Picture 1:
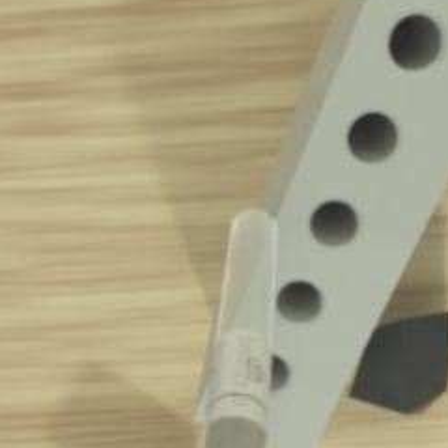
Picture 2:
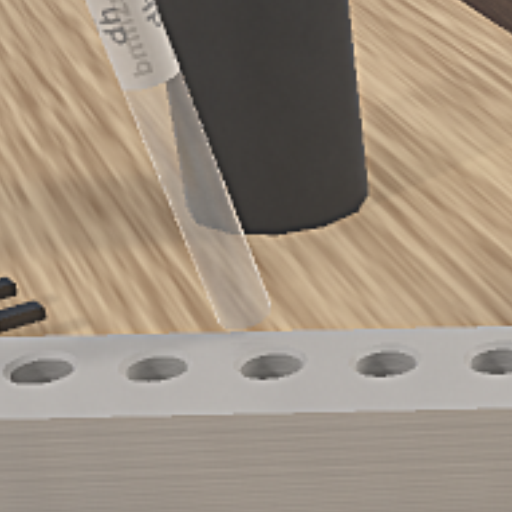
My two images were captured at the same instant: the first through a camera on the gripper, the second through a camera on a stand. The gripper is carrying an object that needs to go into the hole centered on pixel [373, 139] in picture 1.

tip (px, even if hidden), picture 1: (254, 227)
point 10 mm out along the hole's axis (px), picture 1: (377, 147)
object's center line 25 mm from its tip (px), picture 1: (249, 281)
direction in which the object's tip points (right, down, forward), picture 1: [0.02, -0.64, 0.77]
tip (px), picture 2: (246, 317)
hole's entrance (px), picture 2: (385, 359)
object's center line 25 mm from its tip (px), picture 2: (201, 205)
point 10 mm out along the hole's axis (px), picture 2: (380, 312)
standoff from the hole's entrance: 1 mm
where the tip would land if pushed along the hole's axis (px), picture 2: (247, 322)
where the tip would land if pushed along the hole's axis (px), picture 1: (254, 225)

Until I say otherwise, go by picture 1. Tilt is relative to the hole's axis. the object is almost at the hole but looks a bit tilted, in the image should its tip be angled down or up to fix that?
its tip should be angled down.

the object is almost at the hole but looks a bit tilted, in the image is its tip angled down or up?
its tip is angled up.

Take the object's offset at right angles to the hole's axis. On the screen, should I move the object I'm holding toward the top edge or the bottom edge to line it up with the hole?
top

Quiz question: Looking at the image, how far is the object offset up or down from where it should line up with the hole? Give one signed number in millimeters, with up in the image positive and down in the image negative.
-21 mm

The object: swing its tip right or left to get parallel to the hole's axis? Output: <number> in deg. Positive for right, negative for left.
-1

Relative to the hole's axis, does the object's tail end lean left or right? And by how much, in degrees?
1 deg left
